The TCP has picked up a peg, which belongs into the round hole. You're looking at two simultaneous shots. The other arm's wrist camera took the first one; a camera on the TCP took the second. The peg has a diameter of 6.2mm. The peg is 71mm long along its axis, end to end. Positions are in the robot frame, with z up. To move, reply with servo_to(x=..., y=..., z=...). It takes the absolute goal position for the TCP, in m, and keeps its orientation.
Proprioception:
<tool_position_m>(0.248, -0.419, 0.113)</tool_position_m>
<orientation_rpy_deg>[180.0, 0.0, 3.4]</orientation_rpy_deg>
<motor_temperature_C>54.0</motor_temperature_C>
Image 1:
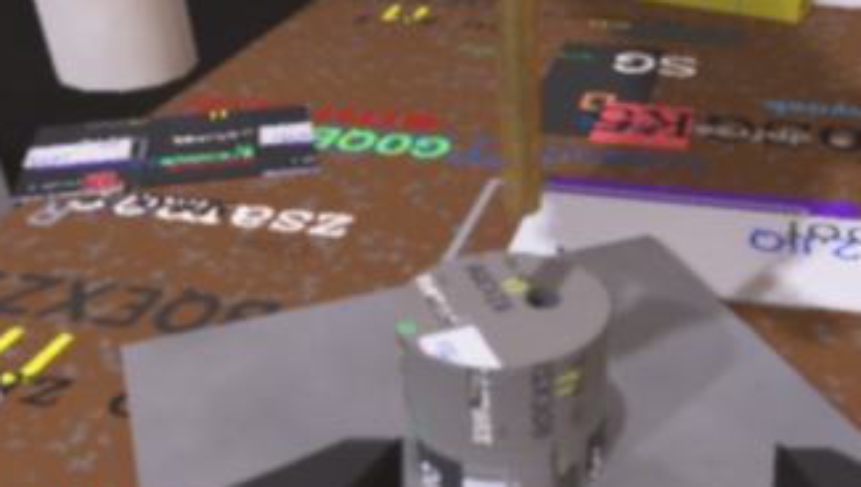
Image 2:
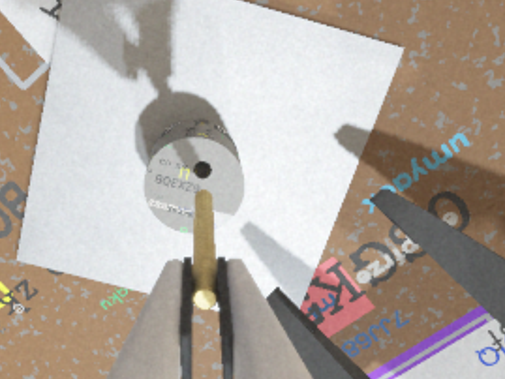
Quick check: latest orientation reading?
[180.0, 0.0, 3.4]
